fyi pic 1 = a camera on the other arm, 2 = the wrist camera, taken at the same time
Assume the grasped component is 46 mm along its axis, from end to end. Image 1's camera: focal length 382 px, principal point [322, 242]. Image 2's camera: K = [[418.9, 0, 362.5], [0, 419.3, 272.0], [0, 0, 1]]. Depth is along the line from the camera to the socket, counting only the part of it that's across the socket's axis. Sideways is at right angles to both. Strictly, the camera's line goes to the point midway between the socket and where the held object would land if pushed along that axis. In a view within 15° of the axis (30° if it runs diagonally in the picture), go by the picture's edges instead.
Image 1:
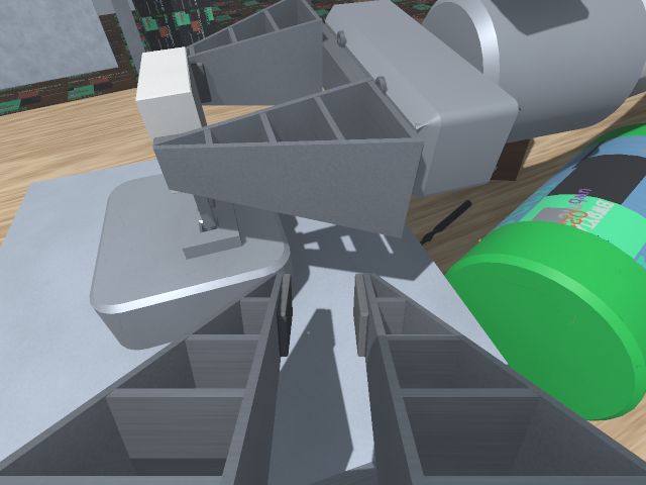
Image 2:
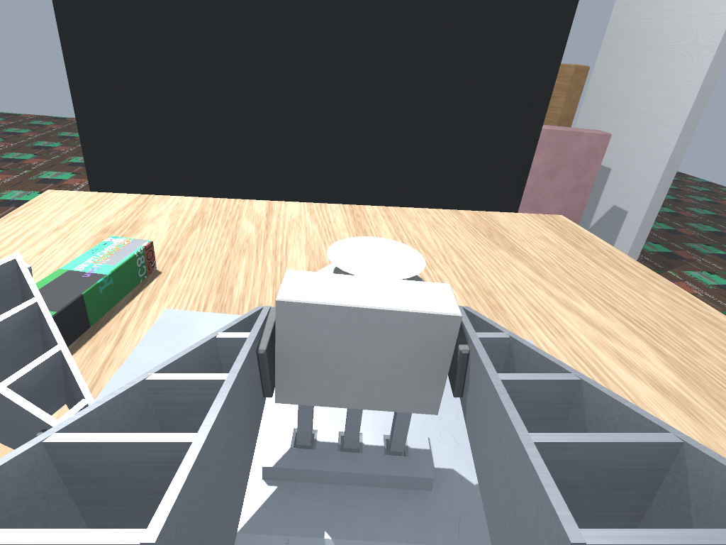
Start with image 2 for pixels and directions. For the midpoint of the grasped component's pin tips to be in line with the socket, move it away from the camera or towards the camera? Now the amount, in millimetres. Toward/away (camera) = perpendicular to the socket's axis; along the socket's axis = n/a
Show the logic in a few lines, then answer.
Image 2: bottom at [350, 442], socket at [350, 441]
Image 1: bottom at [207, 203], socket at [206, 203]
Let g be the gap along the axis, d the offset away from image 2's camera, and s the offset to the right in image 2
s ≈ 0.1 mm
In image 2 it looks -0.2 mm out along the axis: 0.65 g + 0.76 d = -0.2
In image 1 it looks 0.4 mm across the axis (right is positive): -0.98 d + 0.18 s = 0.4
Solving: g = 0.1 mm, d = -0.4 mm
So: away, 0.4 mm
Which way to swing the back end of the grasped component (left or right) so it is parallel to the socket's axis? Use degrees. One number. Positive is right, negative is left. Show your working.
Bottom at [350, 442]
30 mm back along its center line: [362, 350]
If it were straight, that would be at [362, 350]
The difference has a component of 0.6 px left
At about 4.4 px/mm, that's 0.6 / 4.4 = 0.1 mm
Its back end leans asin(0.1 / 30) = 0° that way
So: 0
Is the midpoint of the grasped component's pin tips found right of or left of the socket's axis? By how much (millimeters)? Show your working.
Bottom at [350, 442], socket at [350, 441]
Gap along the axis ≈ 0.2 mm
Pushed straight in, it lands at [350, 443]
Its miss has a component of 0.4 px right
Scale that way ≈ 3.84 px/mm
Offset = 0.4 / 3.84 = 0.1 mm
So: right, 0.1 mm
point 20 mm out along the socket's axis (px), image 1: [189, 153]
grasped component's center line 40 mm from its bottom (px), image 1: [170, 90]
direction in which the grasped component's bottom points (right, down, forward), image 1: [0.05, 0.72, 0.69]
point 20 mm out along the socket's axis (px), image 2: [357, 383]
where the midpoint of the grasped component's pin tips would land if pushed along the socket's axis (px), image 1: [207, 203]
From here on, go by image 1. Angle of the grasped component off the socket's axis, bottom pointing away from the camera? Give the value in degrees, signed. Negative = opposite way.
0
